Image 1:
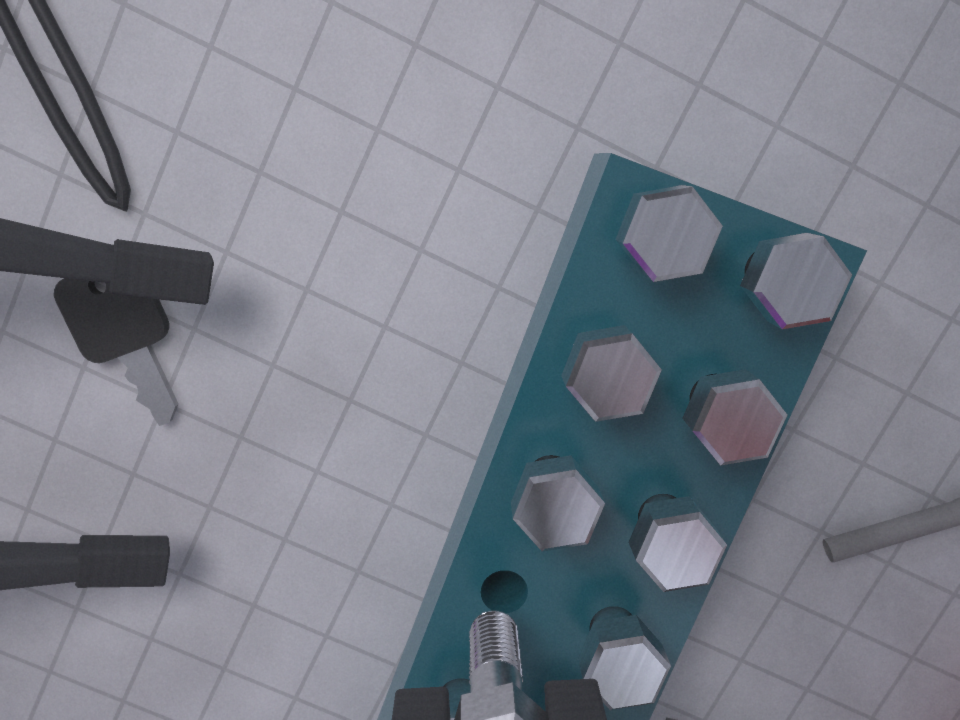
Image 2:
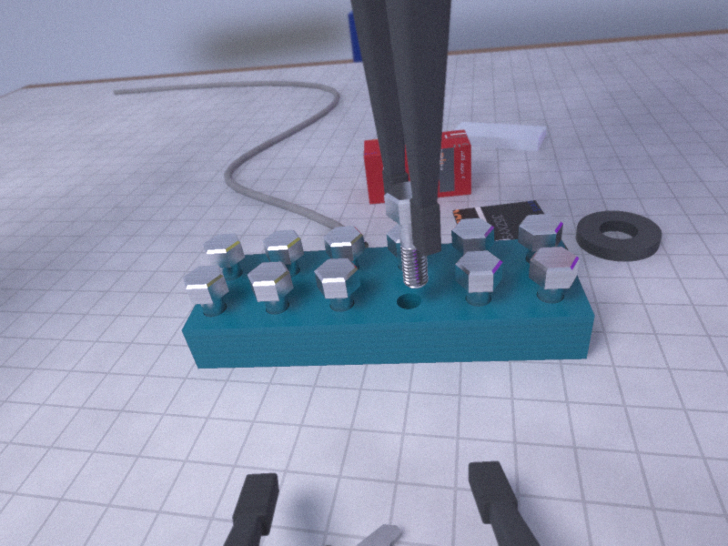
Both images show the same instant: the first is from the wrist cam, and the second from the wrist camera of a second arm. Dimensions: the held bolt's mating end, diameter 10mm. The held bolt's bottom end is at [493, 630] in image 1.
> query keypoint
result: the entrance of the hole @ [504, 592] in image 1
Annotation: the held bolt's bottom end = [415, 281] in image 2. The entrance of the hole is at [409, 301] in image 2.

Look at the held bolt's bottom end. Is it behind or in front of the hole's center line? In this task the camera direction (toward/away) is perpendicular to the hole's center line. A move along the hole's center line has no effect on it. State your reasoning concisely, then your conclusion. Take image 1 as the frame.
Image 1: tip at [493, 630], hole at [504, 592]
Image 2: tip at [415, 281], hole at [409, 301]
Let g be the gap along the axis, d the offset away from image 1's camera, and s the offset to the right in image 1
s ≈ -2.9 mm
In image 1 it looks 7.6 mm out along the axis: 0.48 g + 0.88 d + 0.01 s = 7.6
In image 2 it looks 7.6 mm out along the axis: 0.78 g + 0.22 d + 0.59 s = 7.6
Solving: g = 11.2 mm, d = 2.6 mm
=> Behind
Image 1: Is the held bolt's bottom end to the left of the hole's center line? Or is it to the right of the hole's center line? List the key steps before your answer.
Tip at [493, 630], hole at [504, 592]
Gap along the axis ≈ 11.3 mm
Pushed straight in, it lands at [492, 603]
Its miss has a component of 13.1 px to the left
Scale that way ≈ 4.56 px/mm
Offset = 13.1 / 4.56 = 2.9 mm
=> Left
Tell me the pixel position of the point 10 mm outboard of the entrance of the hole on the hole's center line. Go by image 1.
[506, 615]
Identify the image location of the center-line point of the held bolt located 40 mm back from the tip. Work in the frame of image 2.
[409, 190]
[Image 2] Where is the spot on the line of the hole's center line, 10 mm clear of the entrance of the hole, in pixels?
[407, 281]
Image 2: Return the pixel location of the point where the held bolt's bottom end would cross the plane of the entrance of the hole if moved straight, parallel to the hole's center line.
[417, 303]
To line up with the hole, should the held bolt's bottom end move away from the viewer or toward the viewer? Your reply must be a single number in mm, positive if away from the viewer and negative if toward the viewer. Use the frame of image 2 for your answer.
+1.8
